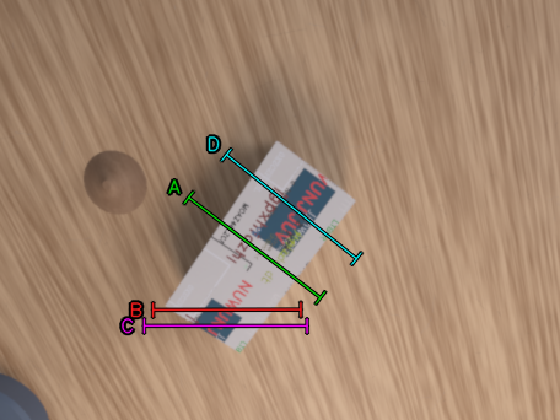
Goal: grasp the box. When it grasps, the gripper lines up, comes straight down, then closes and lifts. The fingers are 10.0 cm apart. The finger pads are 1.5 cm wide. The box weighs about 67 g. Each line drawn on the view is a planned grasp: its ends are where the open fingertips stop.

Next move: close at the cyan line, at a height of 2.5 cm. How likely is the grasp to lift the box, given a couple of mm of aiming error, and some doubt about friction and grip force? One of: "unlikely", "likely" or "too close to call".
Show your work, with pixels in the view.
Open fingertips: (226, 154) and (356, 258)
Way in: clear.
The fingers overlap it by 1.9 cm from their tips.
Width at the pads: 5.3 cm
Once gripped, the pads press on it head-on.
Weight: about 67 g
Center of mass: (259, 246), 3.3 cm horizontally from the middle of where it's gripped
The pads can hold that.
Answer: likely
